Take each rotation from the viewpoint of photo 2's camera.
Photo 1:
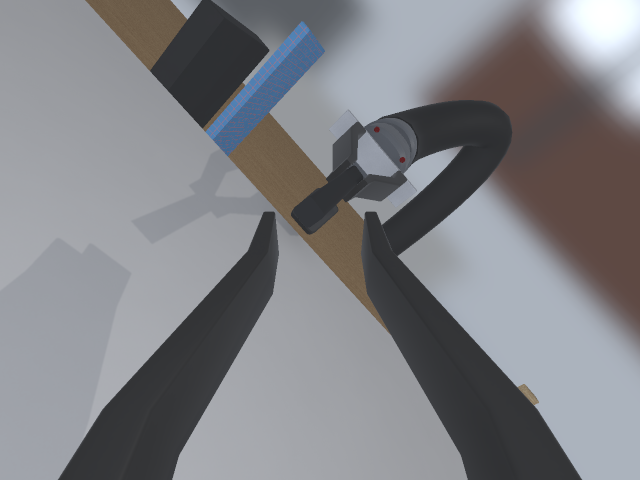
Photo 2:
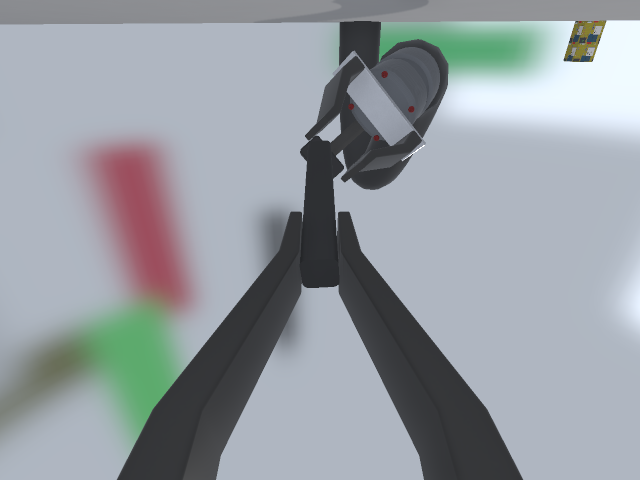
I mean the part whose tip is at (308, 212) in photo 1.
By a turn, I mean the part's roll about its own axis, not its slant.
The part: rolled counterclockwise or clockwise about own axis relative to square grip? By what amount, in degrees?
Counterclockwise, 5°
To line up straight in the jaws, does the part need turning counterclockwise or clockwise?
Clockwise
